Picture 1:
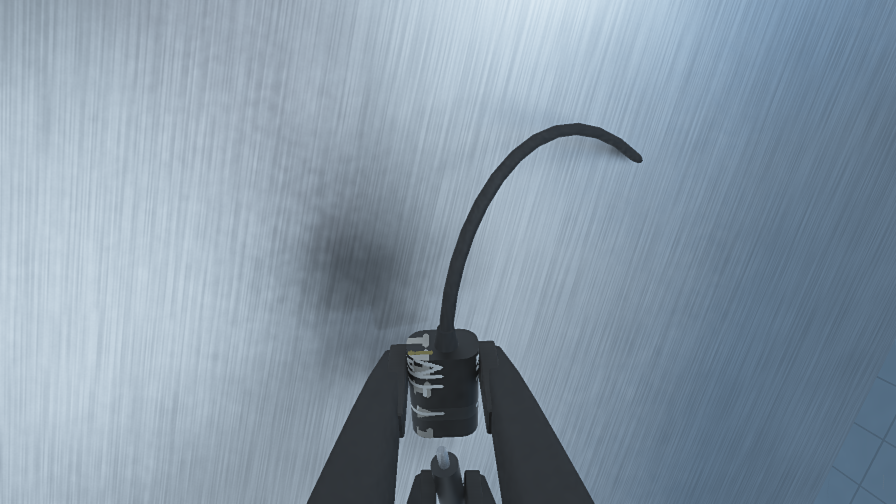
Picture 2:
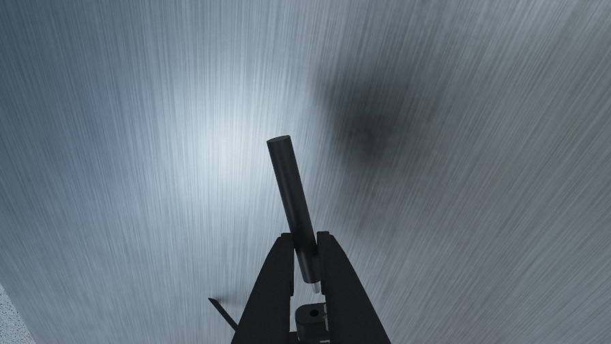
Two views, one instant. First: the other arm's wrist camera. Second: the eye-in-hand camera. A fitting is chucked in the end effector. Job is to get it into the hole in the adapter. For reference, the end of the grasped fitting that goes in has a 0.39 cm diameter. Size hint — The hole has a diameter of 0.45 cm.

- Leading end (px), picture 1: [441, 449]
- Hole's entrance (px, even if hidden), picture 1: [448, 422]
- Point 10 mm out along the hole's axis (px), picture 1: [449, 443]
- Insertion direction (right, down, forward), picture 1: [-0.02, -0.88, -0.48]
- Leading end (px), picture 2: [317, 291]
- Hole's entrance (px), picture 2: [314, 313]
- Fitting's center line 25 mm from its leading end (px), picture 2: [305, 245]
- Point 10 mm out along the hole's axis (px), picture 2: [311, 296]
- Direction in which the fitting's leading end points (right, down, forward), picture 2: [0.22, 0.93, 0.28]
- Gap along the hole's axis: 13 mm
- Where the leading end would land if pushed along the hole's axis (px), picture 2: [319, 312]
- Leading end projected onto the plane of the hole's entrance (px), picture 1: [440, 423]

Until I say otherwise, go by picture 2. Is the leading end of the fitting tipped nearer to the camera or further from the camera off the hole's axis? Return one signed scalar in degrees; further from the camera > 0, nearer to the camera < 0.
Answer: -4

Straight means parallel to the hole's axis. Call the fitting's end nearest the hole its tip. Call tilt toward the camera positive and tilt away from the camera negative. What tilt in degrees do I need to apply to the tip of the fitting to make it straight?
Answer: -4°

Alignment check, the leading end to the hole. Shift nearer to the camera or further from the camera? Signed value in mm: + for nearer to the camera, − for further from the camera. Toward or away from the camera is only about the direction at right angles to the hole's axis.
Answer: 0

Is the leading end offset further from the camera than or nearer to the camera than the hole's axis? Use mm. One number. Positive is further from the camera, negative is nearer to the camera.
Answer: 0

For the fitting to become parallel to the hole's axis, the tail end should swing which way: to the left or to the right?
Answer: Right

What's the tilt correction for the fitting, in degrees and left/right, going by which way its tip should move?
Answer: 6° left

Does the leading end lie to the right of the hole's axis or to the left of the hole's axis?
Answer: Right

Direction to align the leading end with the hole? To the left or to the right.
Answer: Left

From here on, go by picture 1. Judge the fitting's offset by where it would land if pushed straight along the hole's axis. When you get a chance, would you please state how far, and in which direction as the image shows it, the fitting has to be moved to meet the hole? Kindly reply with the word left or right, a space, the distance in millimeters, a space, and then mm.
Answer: right 3 mm

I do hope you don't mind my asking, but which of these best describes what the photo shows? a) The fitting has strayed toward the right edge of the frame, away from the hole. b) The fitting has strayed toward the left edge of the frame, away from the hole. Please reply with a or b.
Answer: b
